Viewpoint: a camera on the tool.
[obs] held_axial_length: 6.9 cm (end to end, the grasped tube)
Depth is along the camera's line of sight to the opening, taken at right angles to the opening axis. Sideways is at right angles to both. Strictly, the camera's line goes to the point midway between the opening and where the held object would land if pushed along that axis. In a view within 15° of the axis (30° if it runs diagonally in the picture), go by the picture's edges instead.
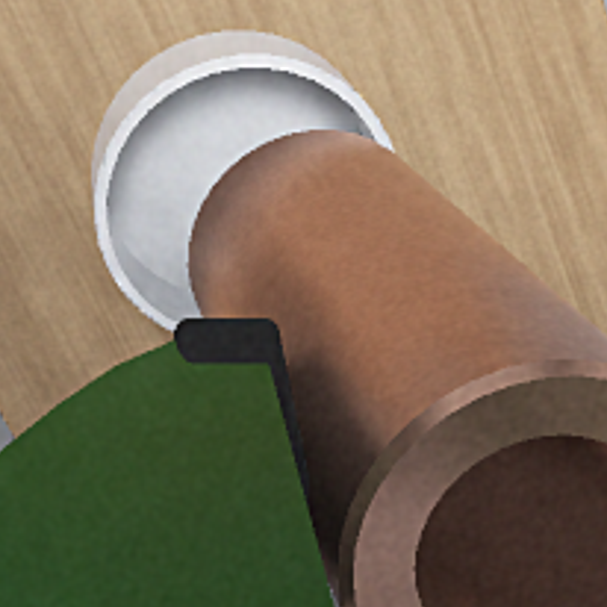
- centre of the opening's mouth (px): [248, 207]
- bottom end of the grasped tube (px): [313, 253]
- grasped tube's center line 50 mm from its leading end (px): [452, 436]
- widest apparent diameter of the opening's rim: 285 px
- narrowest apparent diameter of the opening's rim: 266 px
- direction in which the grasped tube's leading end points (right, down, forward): [-0.15, -0.35, 0.93]
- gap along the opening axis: 9.7 mm
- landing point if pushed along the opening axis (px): [300, 227]

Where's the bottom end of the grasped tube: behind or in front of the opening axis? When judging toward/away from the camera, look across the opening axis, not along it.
behind

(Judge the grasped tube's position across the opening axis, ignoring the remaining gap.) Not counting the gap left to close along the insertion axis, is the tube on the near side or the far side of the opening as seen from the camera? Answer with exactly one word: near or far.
far

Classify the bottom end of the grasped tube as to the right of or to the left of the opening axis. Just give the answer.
right

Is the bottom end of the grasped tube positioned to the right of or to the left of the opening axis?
right

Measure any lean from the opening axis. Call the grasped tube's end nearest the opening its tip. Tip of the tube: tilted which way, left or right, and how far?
4° to the left

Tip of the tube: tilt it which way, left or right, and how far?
4° to the right
